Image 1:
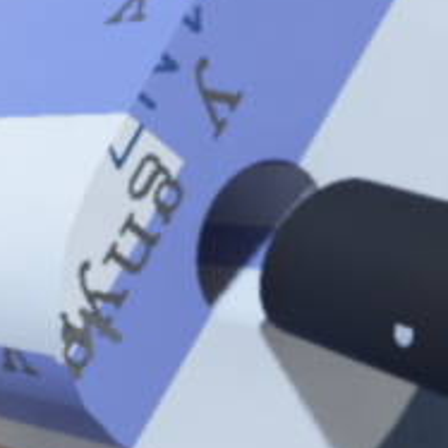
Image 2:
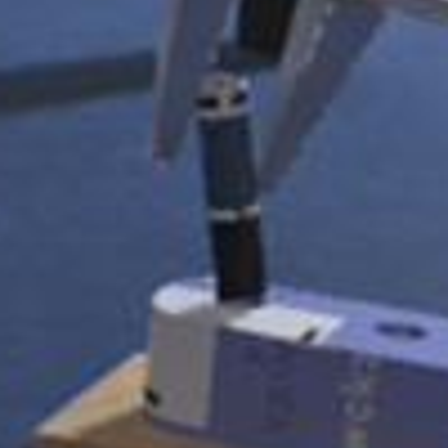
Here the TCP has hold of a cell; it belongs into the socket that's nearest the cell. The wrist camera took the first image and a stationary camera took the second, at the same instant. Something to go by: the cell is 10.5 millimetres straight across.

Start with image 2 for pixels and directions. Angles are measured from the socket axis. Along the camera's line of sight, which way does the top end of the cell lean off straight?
Toward the camera
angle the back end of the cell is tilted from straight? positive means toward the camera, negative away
+1.8°
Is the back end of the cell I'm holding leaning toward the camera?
Yes.
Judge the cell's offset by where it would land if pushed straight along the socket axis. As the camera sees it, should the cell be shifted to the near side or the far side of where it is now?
the far side
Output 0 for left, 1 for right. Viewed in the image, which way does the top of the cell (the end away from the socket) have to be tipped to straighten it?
1
